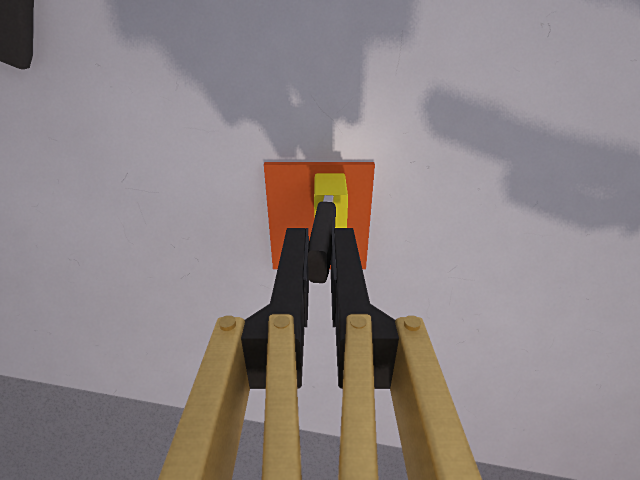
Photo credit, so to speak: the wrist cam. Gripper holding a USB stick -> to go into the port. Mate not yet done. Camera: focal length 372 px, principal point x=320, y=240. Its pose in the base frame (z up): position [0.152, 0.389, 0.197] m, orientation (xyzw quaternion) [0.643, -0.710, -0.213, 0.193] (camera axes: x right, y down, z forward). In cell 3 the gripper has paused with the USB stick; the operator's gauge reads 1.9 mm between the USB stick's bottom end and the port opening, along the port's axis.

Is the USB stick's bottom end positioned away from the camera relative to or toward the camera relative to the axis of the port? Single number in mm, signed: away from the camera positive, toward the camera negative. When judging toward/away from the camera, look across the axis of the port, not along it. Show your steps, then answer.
Tip at x=328, y=205, port at x=330, y=216
Gap along the axis ≈ 1.9 mm
Pushed straight in, it lands at x=328, y=204
Its miss has a component of 12.6 px toward the camera
Scale that way ≈ 1.73 px/mm
Offset = 12.6 / 1.73 = 7.3 mm
Answer: -7.3
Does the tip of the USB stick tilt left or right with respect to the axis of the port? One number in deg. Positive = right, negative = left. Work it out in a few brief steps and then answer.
Tip at x=328, y=205
30 mm back along its center line: x=322, y=239
If it were straight, that would be at x=330, y=239
The difference has a component of 7.6 px left
At about 2.32 px/mm, that's 7.6 / 2.32 = 3.3 mm
Its rear end leans asin(3.3 / 30) = 6° that way, so its tip points right
Answer: +6
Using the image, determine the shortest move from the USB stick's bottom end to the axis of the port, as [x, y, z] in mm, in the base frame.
[-7.3, -0.5, 0.0]
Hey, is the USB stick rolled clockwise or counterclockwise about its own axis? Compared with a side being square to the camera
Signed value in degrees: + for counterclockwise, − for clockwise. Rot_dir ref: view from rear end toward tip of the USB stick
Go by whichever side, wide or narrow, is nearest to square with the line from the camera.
+8
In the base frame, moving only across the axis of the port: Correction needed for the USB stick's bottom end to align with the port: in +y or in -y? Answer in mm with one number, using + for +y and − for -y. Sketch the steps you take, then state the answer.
Move right ≈ 0.8 mm, along [-0.04, -1.00, 0.00]
Move away from the camera ≈ 7.3 mm, along [-1.00, 0.04, 0.00]
y: 0.8 × -1.0 + 7.3 × 0.04 = -0.5 mm
Answer: -0.5
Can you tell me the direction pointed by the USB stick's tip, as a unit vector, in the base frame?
[0.00, -0.11, -0.99]
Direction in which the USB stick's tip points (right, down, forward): [0.11, -0.56, 0.82]
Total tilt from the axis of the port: 6 degrees
